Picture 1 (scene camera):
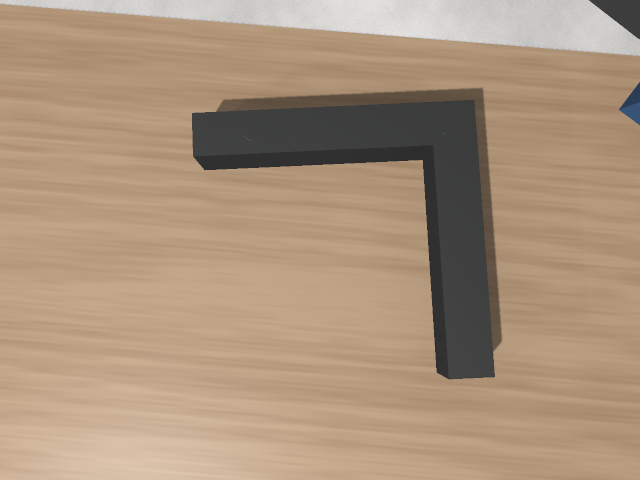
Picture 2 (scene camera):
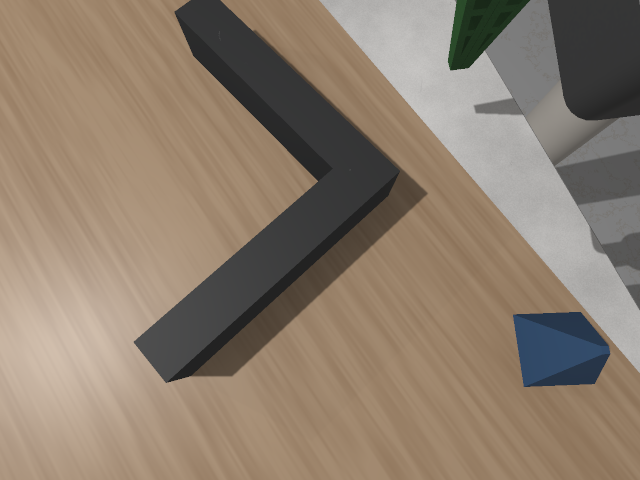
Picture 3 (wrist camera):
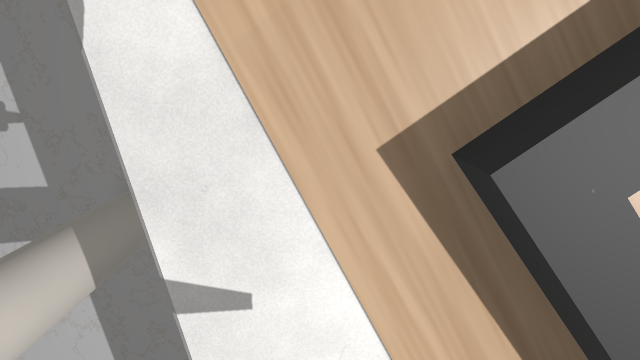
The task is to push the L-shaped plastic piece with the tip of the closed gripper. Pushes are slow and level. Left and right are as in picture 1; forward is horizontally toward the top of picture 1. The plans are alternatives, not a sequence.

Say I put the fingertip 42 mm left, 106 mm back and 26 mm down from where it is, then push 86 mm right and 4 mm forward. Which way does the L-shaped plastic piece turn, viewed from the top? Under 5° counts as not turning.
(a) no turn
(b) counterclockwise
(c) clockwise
a

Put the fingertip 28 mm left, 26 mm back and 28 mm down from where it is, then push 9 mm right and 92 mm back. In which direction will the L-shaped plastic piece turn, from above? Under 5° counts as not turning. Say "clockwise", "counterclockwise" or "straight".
straight

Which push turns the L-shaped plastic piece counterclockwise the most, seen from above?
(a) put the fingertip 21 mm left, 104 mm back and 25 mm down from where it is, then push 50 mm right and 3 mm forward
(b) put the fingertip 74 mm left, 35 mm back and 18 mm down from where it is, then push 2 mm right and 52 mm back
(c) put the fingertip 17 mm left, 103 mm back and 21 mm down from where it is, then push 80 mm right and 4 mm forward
(b)

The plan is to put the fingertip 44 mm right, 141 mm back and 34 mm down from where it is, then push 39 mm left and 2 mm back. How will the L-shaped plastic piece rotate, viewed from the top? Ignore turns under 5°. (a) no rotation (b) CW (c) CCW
b

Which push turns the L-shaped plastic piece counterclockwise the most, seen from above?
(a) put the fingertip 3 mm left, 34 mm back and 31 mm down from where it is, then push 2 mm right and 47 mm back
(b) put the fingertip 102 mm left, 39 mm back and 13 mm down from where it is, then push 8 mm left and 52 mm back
(b)

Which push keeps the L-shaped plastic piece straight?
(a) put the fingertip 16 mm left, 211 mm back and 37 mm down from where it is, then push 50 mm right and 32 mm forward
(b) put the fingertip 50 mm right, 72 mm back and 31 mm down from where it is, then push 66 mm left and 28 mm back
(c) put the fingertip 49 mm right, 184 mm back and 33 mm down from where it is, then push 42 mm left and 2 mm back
(b)
